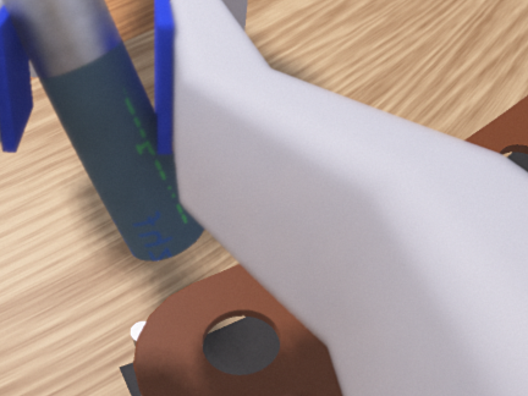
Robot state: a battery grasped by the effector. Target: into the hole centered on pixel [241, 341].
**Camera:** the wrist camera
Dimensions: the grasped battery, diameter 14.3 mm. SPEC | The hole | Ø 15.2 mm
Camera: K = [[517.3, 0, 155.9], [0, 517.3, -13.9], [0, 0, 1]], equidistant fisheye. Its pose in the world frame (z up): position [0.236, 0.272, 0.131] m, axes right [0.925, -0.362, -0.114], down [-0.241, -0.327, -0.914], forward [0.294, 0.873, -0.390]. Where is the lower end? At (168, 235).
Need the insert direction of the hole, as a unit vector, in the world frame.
[0.00, 0.00, -1.00]
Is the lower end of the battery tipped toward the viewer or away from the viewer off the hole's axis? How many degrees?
Toward, 15 degrees
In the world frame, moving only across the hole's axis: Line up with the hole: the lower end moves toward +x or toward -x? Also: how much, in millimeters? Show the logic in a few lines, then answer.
Move to the right ≈ 11.5 mm, along [0.93, -0.36, 0.00]
Move away from the viewer ≈ -10.6 mm, along [0.36, 0.93, 0.00]
x: 11.5 × 0.93 + -10.6 × 0.36 = 6.9 mm
Answer: +x, 6.9 mm
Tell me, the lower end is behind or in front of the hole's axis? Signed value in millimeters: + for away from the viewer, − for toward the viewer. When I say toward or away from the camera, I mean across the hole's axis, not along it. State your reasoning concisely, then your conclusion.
Lower end at (168, 235), hole at (241, 341)
Gap along the axis ≈ 23.7 mm
Pushed straight in, it lands at (179, 303)
Its miss has a component of 43.6 px away from the viewer
Scale that way ≈ 4.09 px/mm
Offset = 43.6 / 4.09 = 10.7 mm
Answer: 10.7
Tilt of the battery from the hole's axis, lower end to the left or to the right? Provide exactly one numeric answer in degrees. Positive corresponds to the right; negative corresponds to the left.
17
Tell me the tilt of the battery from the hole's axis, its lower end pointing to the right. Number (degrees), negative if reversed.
17
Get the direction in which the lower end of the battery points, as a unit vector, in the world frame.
[0.18, -0.33, -0.93]
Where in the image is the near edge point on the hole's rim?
(245, 374)
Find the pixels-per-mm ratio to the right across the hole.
5.2
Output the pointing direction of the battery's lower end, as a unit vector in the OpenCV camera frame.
[0.39, 0.91, 0.12]
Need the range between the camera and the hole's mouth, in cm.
10.8 cm
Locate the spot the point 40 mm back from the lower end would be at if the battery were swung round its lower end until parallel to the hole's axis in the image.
(137, 38)
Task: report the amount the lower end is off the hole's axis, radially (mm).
15.7 mm
